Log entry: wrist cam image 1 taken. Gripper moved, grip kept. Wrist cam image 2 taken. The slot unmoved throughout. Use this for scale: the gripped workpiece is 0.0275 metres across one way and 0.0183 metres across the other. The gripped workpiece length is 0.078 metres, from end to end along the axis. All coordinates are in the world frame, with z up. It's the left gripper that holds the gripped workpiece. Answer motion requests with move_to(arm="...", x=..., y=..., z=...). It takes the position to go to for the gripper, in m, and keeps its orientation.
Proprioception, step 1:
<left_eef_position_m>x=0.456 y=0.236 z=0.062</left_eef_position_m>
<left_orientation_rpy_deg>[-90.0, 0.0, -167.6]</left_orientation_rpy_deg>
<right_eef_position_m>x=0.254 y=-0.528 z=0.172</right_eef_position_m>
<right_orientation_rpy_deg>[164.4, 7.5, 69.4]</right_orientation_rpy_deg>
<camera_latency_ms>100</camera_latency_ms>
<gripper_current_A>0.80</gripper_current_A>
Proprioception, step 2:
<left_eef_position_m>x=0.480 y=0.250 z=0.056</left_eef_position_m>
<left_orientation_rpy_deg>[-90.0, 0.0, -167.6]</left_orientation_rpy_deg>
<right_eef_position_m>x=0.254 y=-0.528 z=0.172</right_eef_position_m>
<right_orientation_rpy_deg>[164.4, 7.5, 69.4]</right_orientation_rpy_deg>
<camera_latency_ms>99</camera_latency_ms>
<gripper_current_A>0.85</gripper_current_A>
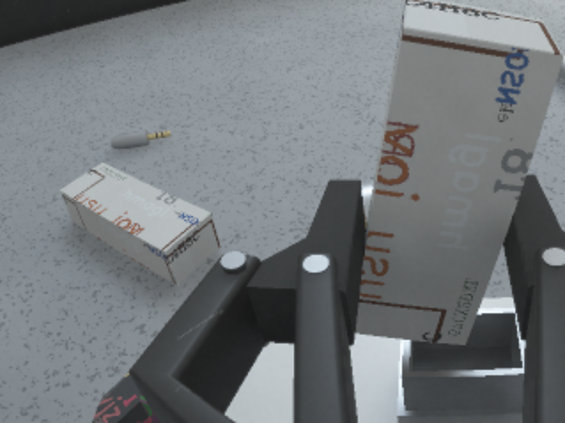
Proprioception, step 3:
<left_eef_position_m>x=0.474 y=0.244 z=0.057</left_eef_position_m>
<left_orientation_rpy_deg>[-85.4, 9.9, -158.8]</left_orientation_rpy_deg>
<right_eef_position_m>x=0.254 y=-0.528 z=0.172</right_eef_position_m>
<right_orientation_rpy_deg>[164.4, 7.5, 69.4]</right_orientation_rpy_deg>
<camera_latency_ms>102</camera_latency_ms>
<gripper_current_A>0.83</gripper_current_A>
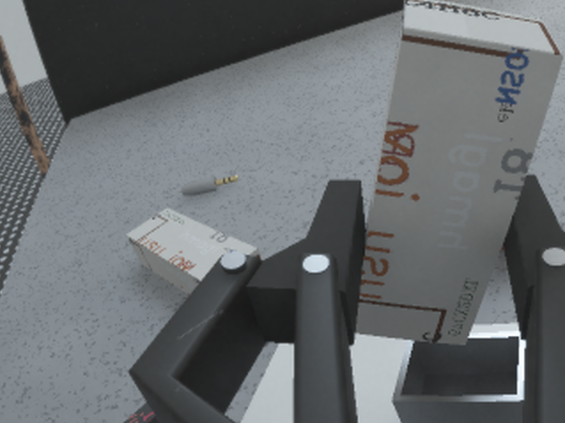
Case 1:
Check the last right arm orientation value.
[164.4, 7.5, 69.4]
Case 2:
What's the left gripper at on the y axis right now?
0.244 m
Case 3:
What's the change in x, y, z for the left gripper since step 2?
x=-0.006 y=-0.006 z=0.001
